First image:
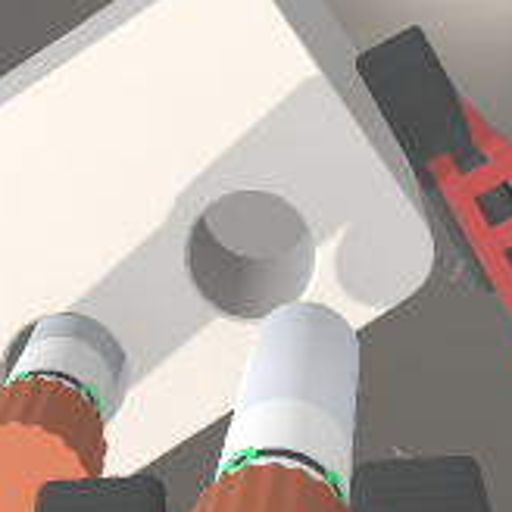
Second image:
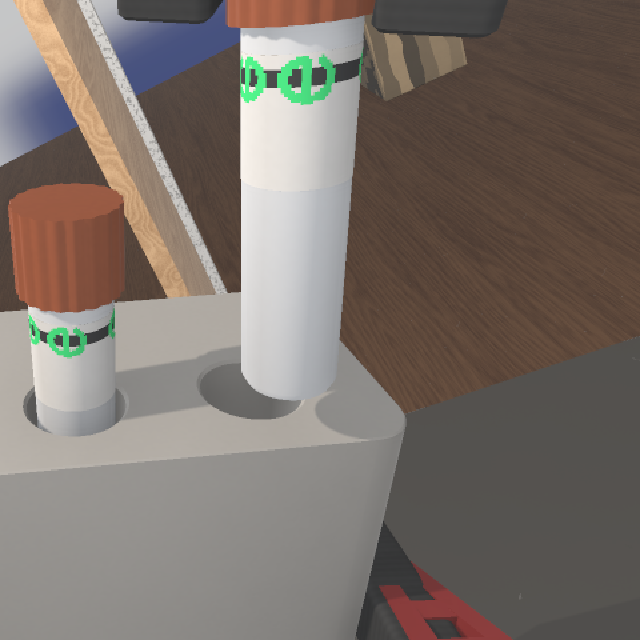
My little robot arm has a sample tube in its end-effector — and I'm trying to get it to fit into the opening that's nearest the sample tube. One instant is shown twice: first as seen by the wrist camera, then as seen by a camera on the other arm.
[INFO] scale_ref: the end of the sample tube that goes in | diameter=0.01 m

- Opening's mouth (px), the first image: x=251, y=257
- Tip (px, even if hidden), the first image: x=306, y=349
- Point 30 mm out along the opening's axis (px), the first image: x=239, y=366
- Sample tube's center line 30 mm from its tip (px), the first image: x=280, y=499
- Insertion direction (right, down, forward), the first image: [0.07, -0.07, 1.00]
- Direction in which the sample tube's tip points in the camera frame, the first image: [0.13, -0.10, 0.99]
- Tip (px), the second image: x=287, y=376
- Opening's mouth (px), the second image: x=250, y=386
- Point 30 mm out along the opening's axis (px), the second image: x=273, y=154
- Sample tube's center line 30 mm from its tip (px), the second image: x=298, y=101
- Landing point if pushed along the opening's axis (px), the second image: x=280, y=427
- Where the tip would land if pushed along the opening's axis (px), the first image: x=306, y=323

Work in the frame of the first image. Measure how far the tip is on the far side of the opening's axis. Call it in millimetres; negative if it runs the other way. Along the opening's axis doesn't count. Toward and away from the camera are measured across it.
6.3

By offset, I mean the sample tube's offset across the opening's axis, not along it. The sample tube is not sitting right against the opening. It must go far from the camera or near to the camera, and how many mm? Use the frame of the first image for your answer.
Near to the camera, by 6.3 mm.

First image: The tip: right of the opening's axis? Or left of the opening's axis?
Right

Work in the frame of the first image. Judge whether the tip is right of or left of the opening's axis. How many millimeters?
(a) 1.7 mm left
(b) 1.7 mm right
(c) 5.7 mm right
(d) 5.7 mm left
c

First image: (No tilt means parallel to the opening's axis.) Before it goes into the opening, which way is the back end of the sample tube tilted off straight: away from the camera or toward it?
The back end is tilted 2.0° away from the camera.

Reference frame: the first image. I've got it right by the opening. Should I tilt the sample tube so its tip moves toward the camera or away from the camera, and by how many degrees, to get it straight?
Tip away from the camera, 2.0°

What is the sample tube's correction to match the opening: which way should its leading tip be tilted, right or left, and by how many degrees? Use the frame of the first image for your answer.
Left, 3.8 degrees

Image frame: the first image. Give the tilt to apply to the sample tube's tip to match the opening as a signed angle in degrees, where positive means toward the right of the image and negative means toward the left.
-3.8°
